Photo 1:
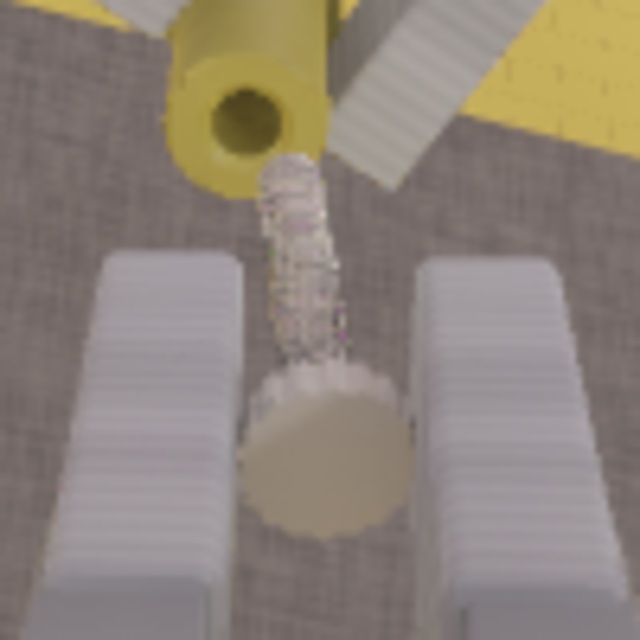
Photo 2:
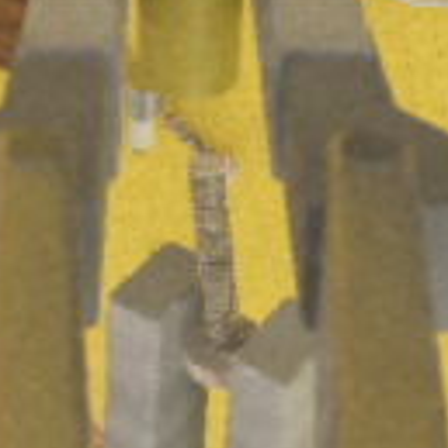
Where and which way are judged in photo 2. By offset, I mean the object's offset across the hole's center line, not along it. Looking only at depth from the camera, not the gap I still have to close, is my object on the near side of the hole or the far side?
It's on the near side.
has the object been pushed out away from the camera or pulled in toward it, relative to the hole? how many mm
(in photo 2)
pulled in toward the camera, 3.1 mm
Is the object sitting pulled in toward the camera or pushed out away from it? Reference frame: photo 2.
Pulled in toward the camera, 3.1 mm.
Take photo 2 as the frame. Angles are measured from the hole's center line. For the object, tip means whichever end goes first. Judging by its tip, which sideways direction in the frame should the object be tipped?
Right
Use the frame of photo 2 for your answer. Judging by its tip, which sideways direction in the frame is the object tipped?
Left
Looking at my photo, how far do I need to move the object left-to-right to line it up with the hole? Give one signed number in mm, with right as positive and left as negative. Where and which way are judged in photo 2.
-2.3 mm
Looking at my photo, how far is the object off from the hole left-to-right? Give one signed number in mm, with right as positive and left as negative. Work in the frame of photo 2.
+2.3 mm
